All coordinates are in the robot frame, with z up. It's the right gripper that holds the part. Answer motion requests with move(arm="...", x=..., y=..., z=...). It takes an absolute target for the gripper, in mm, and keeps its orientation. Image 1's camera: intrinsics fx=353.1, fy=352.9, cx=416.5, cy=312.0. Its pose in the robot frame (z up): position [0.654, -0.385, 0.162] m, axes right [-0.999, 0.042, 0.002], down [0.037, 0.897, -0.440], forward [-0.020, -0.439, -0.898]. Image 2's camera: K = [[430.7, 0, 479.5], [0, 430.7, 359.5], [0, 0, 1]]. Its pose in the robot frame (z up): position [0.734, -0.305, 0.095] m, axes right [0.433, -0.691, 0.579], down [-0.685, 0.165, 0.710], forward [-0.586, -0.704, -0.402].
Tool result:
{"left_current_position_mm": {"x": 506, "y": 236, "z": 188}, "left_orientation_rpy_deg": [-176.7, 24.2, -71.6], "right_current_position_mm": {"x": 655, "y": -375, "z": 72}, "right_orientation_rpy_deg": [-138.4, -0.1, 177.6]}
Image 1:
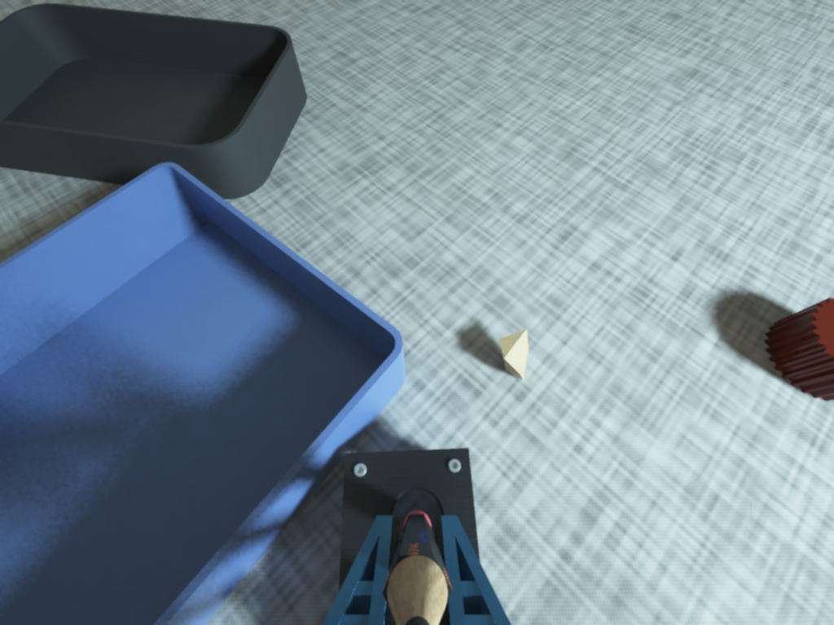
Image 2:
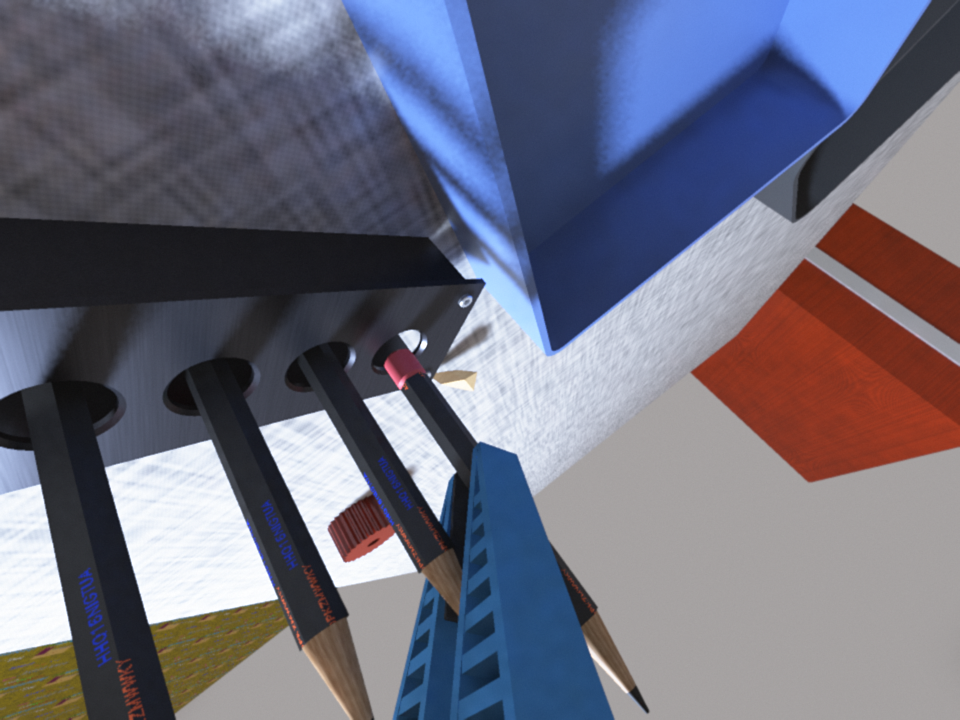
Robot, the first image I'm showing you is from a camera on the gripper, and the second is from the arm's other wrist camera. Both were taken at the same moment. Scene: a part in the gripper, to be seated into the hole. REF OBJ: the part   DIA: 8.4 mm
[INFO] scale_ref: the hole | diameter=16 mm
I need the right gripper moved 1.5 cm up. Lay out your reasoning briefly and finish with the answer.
Now at {"x": 655, "y": -375, "z": 72}
Move by {"x": 0, "y": 0, "z": 15}
x: 655 + 0 = 655
y: -375 + 0 = -375
z: 72 + 15 = 87
=> move(arm="right", x=655, y=-375, z=87)
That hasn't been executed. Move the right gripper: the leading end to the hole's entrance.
move(arm="right", x=655, y=-377, z=71)
